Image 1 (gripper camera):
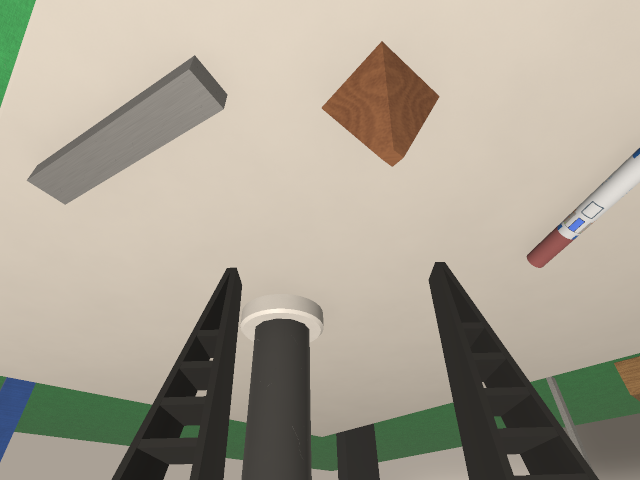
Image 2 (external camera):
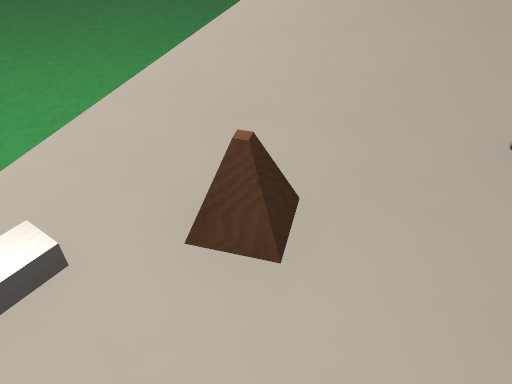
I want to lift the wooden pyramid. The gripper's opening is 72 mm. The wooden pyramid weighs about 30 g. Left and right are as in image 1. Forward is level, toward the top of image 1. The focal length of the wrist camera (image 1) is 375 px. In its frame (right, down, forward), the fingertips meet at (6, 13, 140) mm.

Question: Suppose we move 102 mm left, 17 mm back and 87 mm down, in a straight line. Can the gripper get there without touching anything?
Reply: Yes.

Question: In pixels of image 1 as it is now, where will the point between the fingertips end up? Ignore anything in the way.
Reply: (142, 163)

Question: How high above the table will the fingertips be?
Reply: 35 mm
